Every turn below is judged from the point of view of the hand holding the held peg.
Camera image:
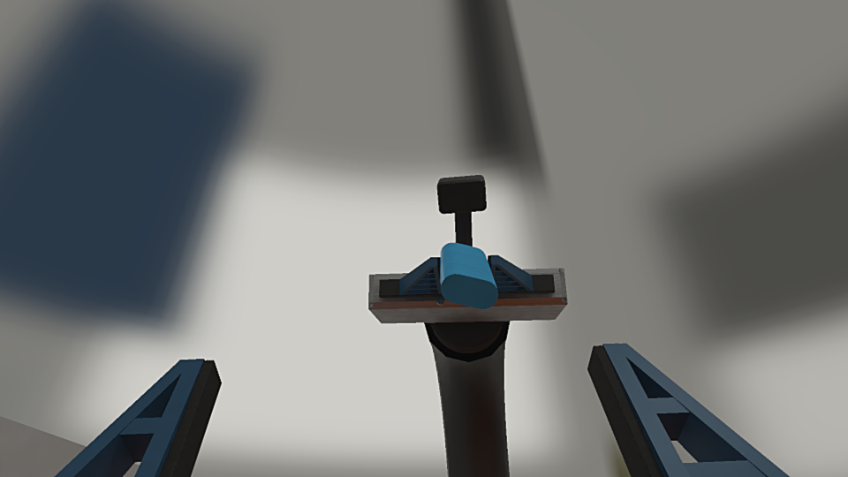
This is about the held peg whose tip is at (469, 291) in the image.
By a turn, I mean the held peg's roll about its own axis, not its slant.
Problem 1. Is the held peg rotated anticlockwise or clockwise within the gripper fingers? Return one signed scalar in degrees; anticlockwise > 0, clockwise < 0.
16

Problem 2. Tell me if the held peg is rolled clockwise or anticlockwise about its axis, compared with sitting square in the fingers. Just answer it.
anticlockwise

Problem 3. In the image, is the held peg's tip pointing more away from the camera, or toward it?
toward
